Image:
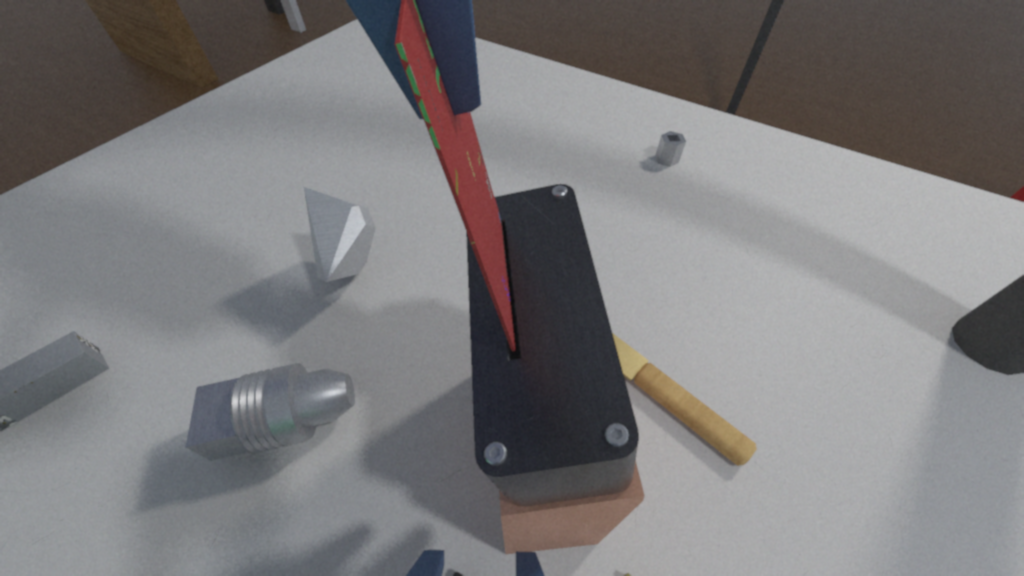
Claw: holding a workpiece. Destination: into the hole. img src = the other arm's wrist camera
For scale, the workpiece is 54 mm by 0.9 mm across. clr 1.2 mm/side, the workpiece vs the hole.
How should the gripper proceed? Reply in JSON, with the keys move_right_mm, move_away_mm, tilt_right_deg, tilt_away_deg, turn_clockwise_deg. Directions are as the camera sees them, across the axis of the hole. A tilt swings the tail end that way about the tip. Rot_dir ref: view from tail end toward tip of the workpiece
{"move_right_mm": -0.1, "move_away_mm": -1.1, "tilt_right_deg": 0, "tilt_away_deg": 0, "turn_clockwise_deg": 0}
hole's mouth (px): [506, 281]
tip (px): [506, 278]
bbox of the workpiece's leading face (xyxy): [498, 223, 514, 347]
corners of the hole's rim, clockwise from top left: [495, 221], [504, 220], [520, 357], [509, 359]
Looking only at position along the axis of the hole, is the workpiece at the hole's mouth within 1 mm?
yes
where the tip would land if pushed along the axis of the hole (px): [506, 279]
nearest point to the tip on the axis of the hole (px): [506, 281]
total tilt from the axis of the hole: 0.0 degrees
